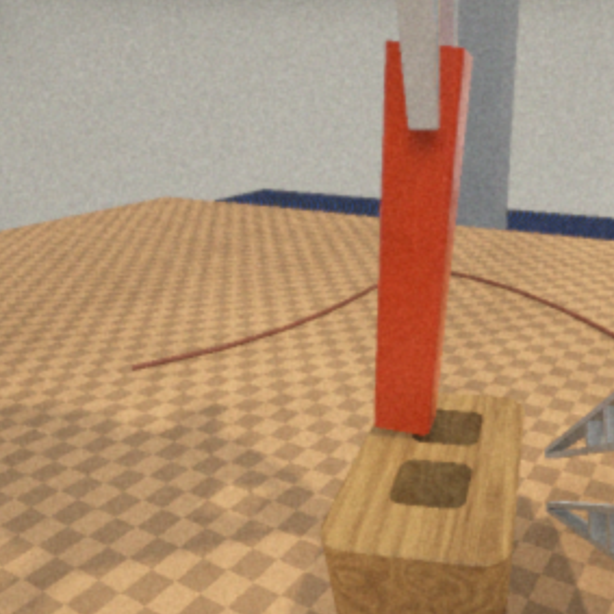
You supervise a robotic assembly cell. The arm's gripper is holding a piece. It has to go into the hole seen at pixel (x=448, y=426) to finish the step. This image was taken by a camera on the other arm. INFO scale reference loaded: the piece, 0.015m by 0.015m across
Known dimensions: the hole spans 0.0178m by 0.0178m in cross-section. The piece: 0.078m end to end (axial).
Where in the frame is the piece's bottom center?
(405, 419)
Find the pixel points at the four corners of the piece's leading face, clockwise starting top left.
(385, 404), (437, 412), (427, 435), (371, 426)
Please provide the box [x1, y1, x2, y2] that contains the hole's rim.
[409, 408, 484, 447]
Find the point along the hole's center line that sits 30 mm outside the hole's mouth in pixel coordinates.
(447, 317)
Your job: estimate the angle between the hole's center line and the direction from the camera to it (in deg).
59°
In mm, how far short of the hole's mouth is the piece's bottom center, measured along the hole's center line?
1 mm
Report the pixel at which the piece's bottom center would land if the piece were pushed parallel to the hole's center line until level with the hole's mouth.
(406, 423)
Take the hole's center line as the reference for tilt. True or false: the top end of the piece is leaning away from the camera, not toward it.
True
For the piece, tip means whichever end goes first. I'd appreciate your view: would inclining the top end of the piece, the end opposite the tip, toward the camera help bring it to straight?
Yes
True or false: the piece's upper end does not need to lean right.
true
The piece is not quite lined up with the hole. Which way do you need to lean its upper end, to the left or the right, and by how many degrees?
To the left, 7°
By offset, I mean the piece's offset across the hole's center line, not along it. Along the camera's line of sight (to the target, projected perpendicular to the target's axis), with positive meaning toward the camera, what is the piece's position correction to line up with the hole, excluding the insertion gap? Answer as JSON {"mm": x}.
{"mm": 2}
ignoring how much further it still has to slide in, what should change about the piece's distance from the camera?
make it closer
